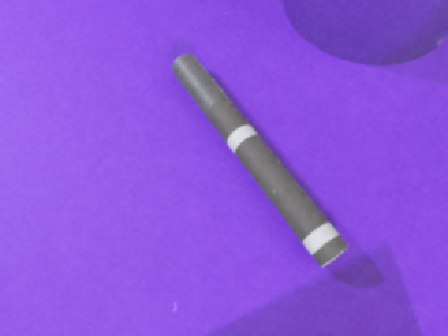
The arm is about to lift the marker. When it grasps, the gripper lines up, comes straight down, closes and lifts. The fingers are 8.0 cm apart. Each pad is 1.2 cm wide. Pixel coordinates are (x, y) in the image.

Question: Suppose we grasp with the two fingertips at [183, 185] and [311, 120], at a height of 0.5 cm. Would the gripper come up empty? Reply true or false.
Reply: false
